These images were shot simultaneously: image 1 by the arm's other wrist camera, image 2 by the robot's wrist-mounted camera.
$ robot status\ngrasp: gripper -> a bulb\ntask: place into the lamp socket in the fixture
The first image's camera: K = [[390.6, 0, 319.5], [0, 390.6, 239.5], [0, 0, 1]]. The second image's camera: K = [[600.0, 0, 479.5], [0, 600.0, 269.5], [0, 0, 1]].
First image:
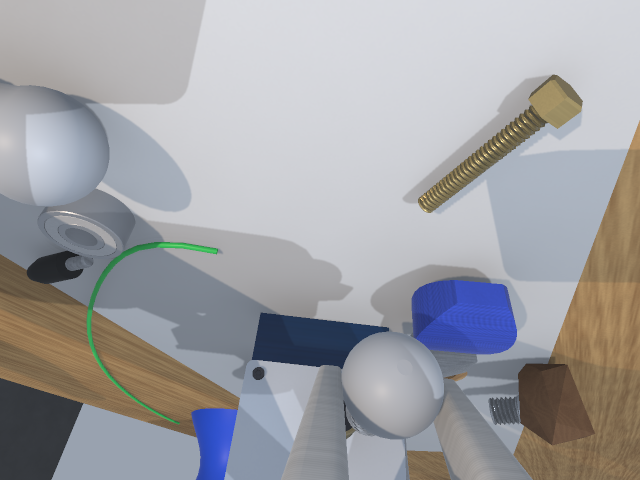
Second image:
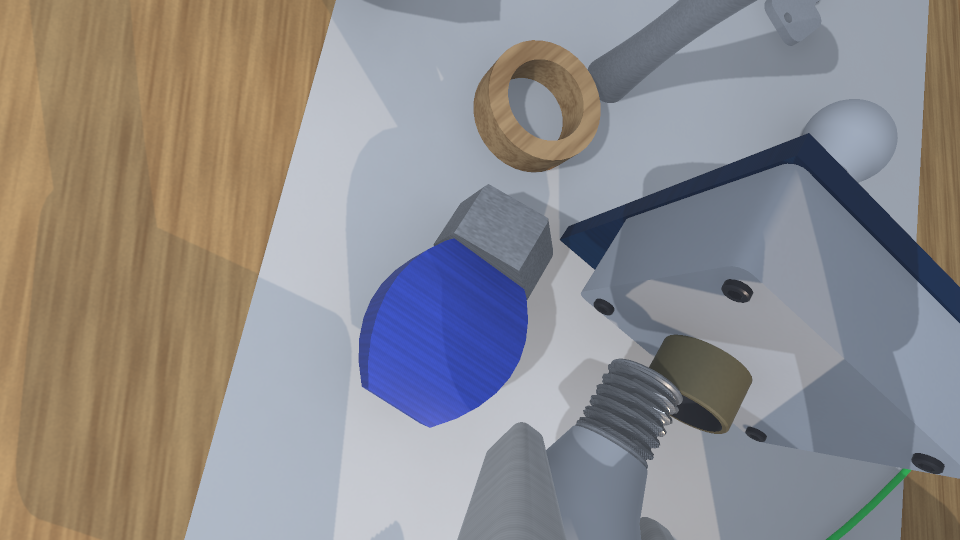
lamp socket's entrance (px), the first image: x=337, y=406
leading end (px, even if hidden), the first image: x=367, y=411
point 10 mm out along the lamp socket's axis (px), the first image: x=340, y=399
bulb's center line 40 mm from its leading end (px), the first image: x=395, y=378
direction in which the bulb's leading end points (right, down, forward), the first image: [-0.09, 0.58, 0.81]
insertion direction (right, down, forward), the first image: [-0.09, 0.58, 0.81]
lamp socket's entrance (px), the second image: x=681, y=408
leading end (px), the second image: x=647, y=379
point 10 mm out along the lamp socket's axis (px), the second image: x=661, y=448
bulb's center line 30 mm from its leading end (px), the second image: x=577, y=506
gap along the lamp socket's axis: 0 mm
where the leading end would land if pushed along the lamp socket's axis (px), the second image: x=647, y=379
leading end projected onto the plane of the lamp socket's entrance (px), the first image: x=367, y=411
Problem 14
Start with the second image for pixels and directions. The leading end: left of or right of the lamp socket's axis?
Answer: left
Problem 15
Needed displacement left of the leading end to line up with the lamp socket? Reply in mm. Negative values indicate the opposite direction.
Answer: -9
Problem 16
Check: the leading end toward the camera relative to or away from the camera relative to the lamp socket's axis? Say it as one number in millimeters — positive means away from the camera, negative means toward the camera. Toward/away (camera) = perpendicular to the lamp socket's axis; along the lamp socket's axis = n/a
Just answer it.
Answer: -7
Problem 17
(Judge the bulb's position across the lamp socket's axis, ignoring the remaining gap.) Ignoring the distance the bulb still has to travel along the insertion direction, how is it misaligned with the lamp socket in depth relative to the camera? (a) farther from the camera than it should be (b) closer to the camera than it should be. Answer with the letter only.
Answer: b
